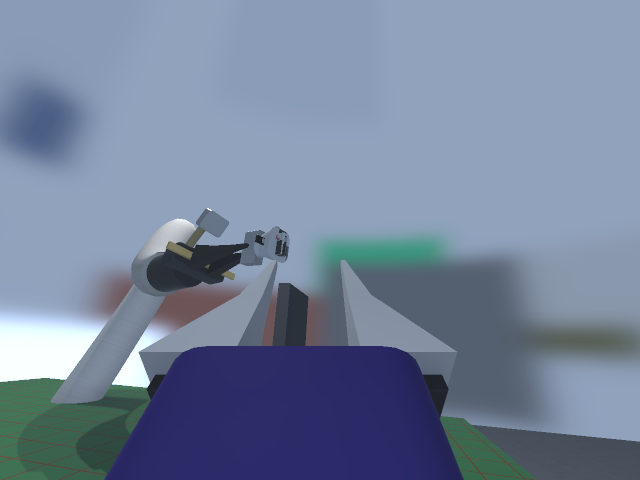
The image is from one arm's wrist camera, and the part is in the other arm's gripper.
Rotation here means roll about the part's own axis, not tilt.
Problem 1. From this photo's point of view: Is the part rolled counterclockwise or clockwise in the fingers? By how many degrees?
Counterclockwise, 10 degrees
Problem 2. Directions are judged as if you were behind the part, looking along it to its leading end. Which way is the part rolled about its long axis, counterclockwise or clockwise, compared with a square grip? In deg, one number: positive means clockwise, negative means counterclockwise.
10
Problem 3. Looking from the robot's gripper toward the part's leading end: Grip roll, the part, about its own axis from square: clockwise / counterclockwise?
Clockwise
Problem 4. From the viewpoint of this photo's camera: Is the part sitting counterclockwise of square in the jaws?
Yes
